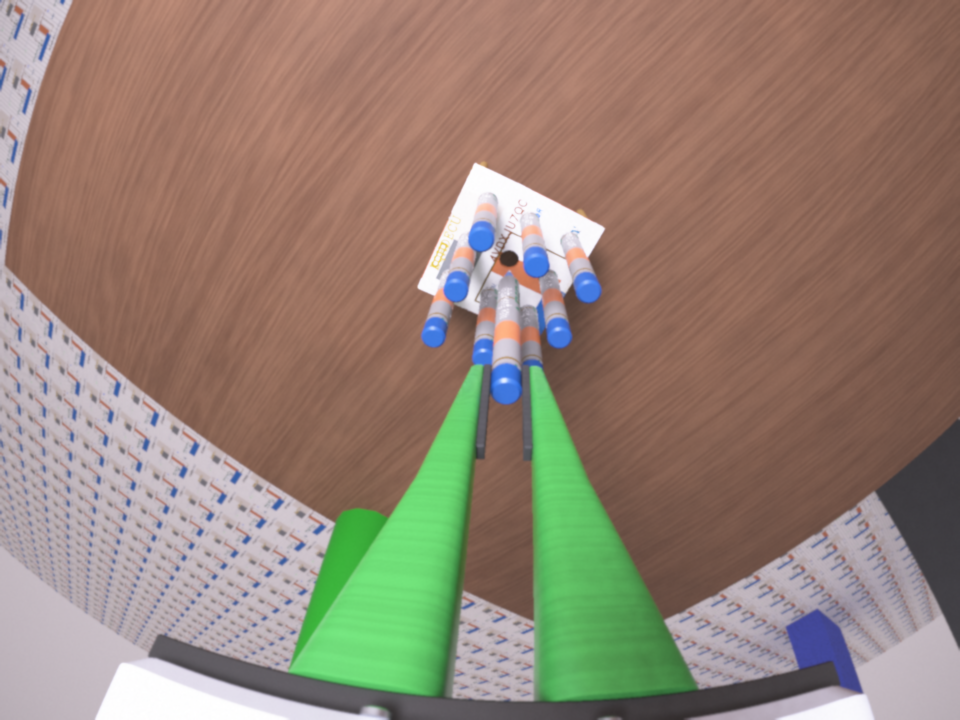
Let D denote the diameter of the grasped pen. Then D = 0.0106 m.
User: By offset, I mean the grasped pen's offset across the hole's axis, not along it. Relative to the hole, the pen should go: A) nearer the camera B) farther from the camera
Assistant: A
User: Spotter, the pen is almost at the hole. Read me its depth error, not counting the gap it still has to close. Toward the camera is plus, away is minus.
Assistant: -4 mm
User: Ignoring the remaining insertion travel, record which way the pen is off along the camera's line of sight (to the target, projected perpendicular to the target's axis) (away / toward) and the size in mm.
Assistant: Away, 4 mm
